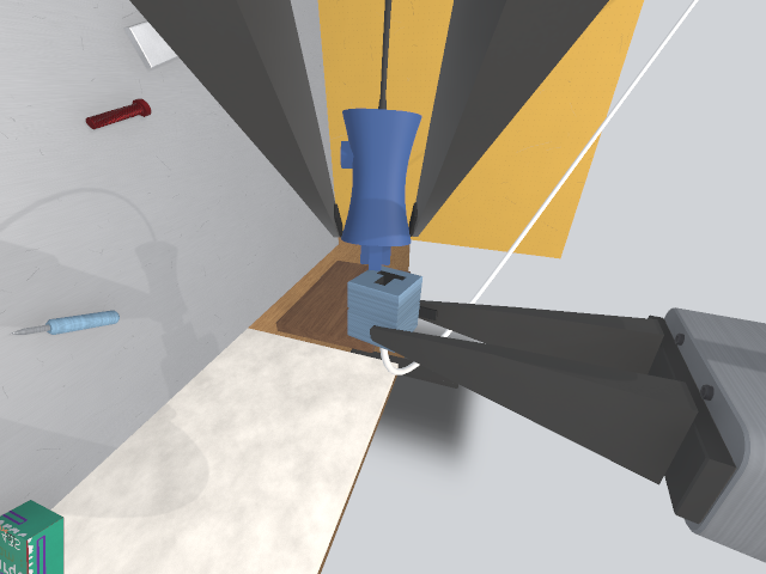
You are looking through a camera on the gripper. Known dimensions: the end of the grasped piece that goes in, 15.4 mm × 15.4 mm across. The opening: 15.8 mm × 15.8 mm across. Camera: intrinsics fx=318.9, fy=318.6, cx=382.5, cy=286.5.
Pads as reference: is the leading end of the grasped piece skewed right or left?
Left
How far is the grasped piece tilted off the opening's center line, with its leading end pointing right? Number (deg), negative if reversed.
0
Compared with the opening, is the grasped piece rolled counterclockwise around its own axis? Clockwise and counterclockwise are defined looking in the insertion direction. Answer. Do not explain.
Yes
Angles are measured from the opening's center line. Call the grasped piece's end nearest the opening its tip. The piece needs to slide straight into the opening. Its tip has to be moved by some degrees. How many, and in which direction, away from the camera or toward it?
6 degrees, away from the camera.
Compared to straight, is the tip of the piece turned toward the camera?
Yes
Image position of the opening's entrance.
[386, 278]
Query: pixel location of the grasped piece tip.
[375, 266]
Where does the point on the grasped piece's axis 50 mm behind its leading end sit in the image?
[379, 160]
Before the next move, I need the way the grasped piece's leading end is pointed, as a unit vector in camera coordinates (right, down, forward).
[-0.05, 0.94, 0.35]
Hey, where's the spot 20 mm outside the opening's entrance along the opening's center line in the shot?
[388, 241]
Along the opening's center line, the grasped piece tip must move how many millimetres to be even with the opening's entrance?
7.0 mm
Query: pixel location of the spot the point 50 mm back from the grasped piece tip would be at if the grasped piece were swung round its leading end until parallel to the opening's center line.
[379, 161]
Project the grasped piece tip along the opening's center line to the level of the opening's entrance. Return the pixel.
[374, 278]
